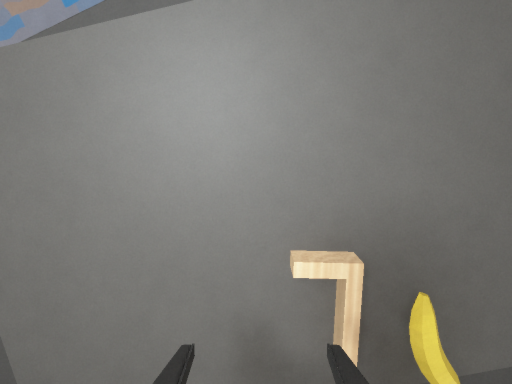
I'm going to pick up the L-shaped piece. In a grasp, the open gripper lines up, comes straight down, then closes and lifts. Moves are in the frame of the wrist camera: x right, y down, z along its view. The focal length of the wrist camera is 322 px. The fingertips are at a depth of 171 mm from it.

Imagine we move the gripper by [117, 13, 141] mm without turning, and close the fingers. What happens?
A finger hits the L-shaped piece on the way in.
